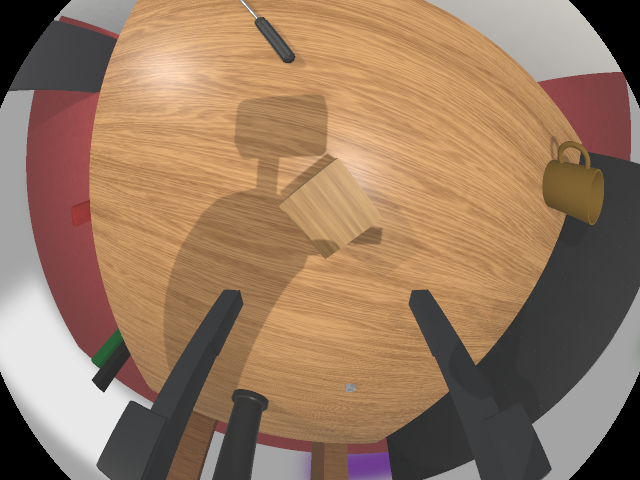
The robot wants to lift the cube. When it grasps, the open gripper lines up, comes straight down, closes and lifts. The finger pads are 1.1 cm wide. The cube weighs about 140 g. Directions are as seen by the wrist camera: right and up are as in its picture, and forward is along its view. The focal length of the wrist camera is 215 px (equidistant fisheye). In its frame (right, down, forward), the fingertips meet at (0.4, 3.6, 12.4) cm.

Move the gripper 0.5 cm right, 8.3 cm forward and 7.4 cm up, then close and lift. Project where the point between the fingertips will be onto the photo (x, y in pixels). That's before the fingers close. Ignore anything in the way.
(328, 200)

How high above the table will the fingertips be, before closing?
2.5 cm

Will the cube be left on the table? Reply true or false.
false
